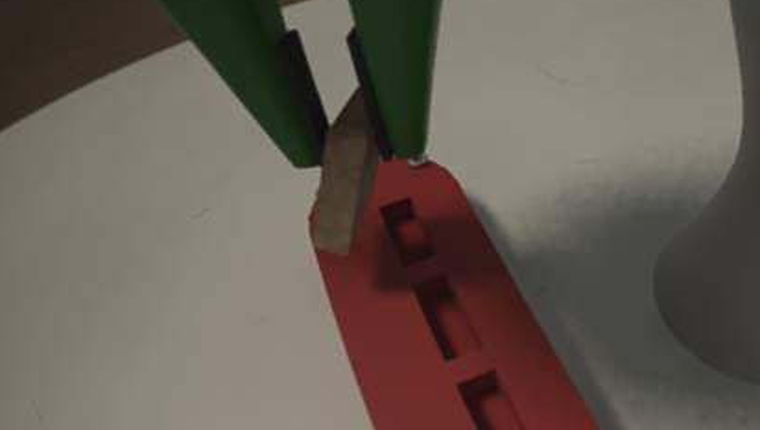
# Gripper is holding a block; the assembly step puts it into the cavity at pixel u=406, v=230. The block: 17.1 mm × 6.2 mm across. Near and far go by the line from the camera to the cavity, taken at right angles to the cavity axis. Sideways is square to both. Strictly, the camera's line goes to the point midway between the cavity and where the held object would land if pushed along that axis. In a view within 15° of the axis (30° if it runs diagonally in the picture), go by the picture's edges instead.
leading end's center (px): (343,223)
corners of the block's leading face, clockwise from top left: (343,196), (365,201), (343,254), (318,248)
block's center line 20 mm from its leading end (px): (360,125)
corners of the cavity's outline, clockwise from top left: (378,207), (410,196), (438,255), (403,267)
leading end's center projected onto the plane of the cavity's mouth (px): (354,259)
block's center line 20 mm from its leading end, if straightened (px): (317,133)
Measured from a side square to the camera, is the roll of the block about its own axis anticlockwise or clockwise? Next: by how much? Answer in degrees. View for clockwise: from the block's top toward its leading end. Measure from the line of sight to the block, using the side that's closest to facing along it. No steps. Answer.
clockwise, 11°
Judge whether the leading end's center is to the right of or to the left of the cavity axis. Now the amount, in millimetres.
left, 11 mm
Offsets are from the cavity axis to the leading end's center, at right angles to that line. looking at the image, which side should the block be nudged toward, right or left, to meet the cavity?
right
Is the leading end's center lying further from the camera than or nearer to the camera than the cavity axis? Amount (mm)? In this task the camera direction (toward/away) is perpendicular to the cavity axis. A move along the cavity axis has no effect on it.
nearer, 3 mm
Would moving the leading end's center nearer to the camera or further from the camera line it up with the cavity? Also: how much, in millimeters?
further, 3 mm
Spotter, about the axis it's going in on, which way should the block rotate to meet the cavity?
Counterclockwise
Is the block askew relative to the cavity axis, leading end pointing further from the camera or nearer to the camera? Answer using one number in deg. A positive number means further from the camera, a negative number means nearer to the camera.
-1
